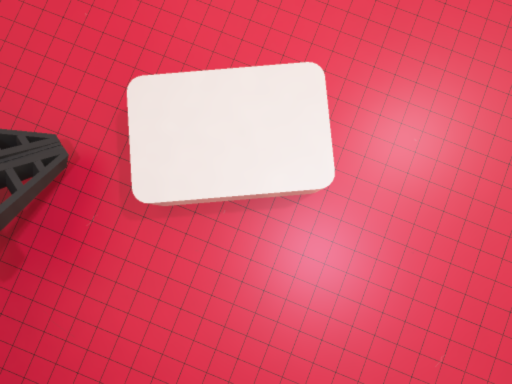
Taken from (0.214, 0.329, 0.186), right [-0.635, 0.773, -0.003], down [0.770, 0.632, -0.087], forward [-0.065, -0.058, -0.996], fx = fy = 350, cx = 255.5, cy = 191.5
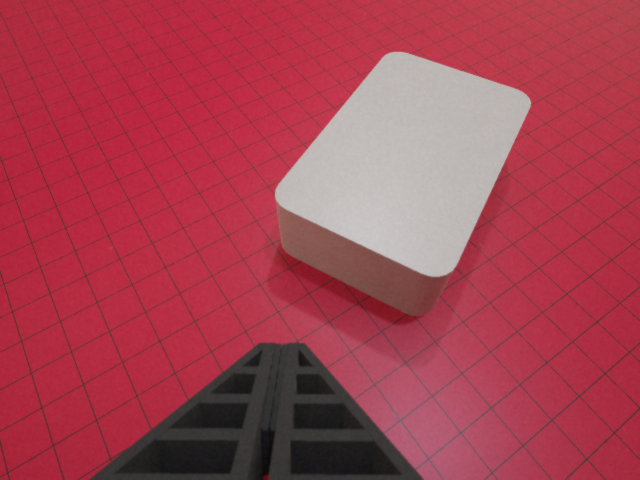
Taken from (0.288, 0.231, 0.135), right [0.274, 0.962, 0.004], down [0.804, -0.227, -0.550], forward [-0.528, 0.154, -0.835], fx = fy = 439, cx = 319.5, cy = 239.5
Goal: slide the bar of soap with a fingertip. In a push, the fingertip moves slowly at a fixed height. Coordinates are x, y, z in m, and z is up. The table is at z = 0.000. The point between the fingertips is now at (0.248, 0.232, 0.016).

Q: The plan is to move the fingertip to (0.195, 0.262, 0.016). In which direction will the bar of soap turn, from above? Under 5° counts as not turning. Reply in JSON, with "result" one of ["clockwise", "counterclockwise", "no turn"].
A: {"result": "clockwise"}

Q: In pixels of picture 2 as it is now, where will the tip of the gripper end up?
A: (331, 194)

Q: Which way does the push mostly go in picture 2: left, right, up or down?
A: up

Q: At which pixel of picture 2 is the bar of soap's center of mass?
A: (406, 169)
